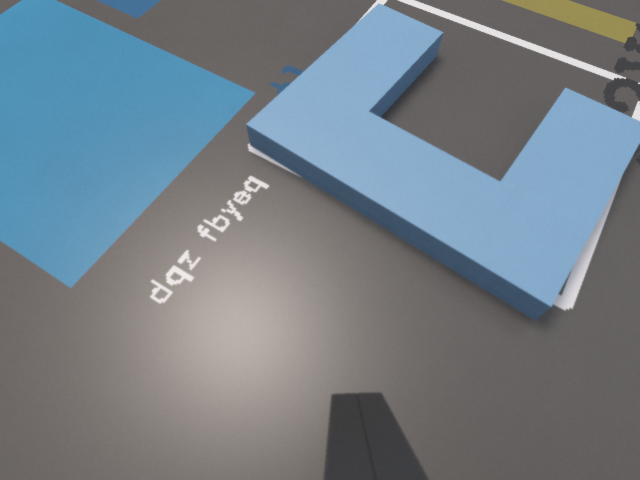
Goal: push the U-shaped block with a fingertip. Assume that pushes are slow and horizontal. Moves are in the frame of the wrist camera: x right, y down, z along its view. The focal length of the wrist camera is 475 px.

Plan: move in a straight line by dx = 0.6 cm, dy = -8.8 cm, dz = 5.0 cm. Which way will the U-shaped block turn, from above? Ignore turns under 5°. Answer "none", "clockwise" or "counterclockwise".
clockwise

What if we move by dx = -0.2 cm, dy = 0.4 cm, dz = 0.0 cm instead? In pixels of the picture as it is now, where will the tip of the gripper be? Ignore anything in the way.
[348, 414]

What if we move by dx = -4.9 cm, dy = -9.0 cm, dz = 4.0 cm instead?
[198, 85]

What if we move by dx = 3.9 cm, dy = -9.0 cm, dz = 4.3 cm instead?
[460, 86]
